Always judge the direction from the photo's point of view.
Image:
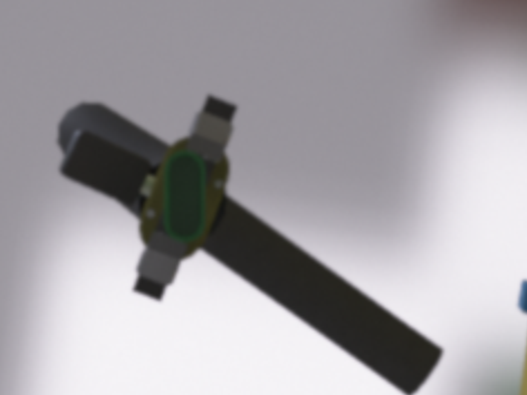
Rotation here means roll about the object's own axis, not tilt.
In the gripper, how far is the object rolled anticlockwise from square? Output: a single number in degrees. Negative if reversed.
21
